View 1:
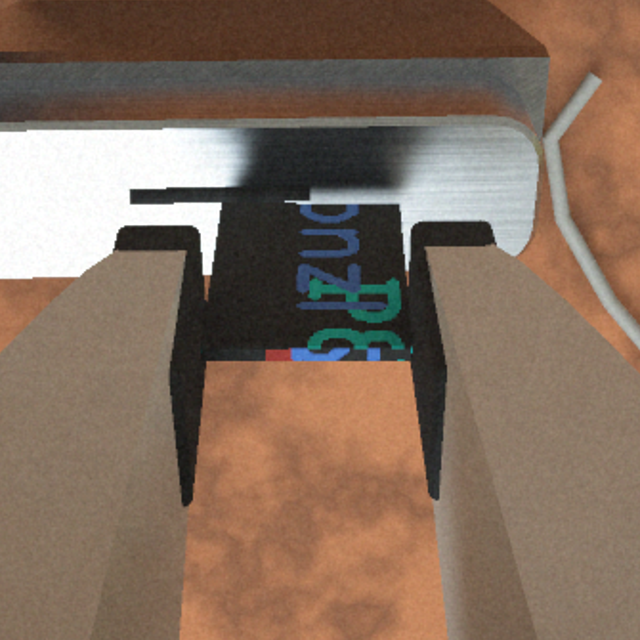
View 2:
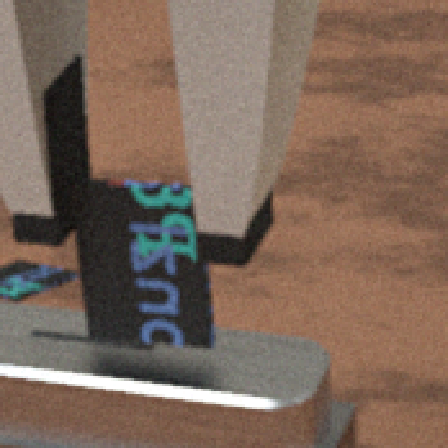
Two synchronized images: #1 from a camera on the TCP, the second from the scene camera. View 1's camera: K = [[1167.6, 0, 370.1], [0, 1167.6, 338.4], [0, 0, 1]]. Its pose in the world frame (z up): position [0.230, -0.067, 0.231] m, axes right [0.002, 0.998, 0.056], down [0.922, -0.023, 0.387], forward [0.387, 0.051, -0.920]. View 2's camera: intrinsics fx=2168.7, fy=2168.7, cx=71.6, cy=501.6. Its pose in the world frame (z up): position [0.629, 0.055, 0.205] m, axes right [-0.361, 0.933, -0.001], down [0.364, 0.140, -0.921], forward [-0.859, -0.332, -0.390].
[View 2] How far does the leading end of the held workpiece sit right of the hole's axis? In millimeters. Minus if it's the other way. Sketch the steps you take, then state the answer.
Leading end at [151, 340], hole at [91, 340]
Gap along the axis ≈ 2.2 mm
Pushed straight in, it lands at [152, 351]
Its miss has a component of 59.9 px right
Scale that way ≈ 5.46 px/mm
Offset = 59.9 / 5.46 = 11.0 mm
=> +11.0
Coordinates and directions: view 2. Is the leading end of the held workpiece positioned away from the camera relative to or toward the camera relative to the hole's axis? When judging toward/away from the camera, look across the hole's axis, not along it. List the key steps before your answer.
View 2: leading end at [151, 340], hole at [91, 340]
View 1: leading end at [310, 208], hole at [219, 195]
Let g be the gap along the axis, d the offset away from view 2's camera, and s the offset to the right in view 2
s ≈ 11.0 mm
In view 2 it looks -1.0 mm out along the axis: 0.86 g + 0.5 d - 0.01 s = -1.0
In view 1 it looks 0.4 mm out along the axis: 0.47 g - 0.76 d - 0.45 s = 0.4
Solving: g = 2.2 mm, d = -5.6 mm
=> Toward
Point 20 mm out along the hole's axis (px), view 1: [211, 273]
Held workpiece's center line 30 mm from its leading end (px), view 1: [307, 344]
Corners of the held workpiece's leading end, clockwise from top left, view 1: [221, 202], [399, 202], [399, 215], [222, 215]
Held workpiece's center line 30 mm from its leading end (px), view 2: [134, 193]
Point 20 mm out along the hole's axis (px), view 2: [83, 243]
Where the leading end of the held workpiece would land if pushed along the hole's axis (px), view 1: [310, 201]
